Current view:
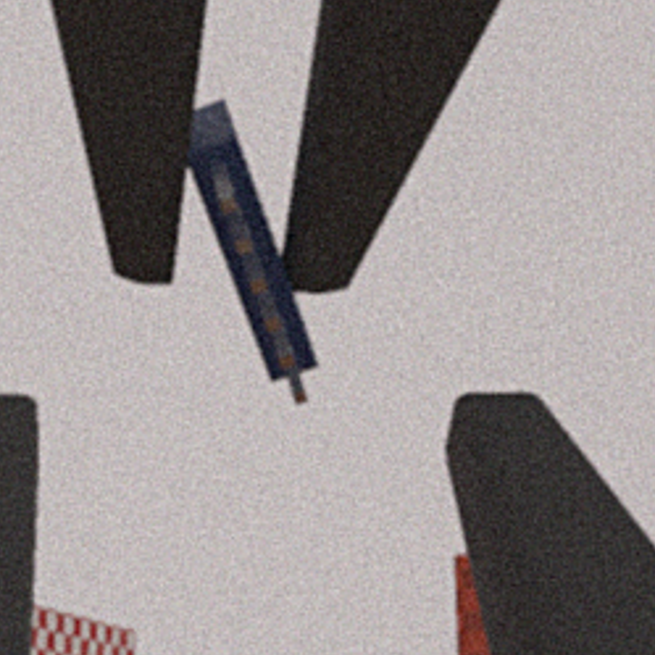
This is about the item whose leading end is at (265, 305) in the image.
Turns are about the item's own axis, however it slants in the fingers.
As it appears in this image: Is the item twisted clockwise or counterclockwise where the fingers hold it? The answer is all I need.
Counterclockwise

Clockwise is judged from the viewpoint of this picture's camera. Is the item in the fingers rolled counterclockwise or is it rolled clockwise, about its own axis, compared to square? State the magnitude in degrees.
26° counterclockwise

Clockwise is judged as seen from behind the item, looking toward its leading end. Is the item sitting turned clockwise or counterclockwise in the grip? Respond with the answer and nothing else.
Clockwise

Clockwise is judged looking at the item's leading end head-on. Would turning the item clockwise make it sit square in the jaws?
Yes
